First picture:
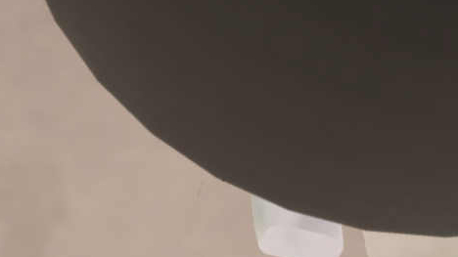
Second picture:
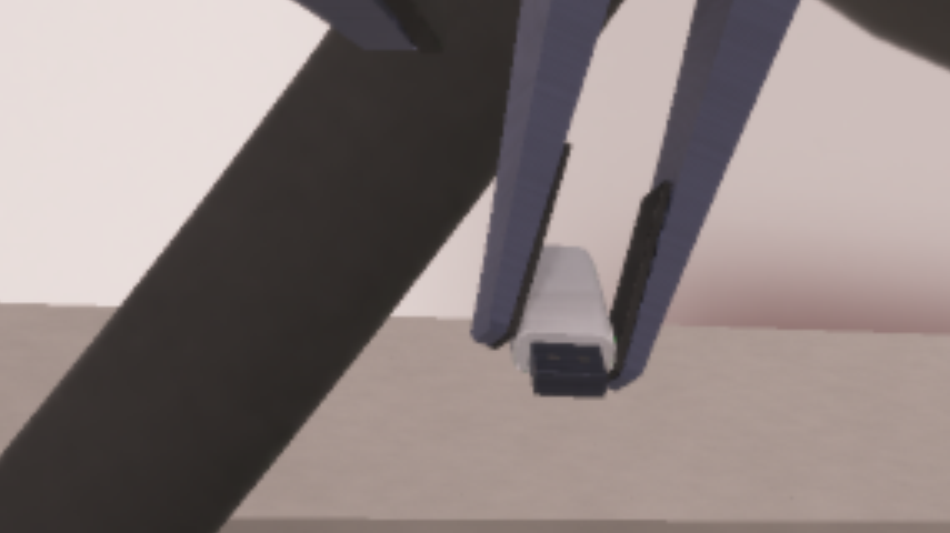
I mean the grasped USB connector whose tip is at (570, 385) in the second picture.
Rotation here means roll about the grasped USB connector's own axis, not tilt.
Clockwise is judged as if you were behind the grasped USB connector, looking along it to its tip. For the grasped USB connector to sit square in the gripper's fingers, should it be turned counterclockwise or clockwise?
Counterclockwise
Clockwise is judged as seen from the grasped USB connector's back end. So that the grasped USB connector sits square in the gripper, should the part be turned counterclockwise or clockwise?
Counterclockwise
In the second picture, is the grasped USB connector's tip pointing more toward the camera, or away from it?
Toward
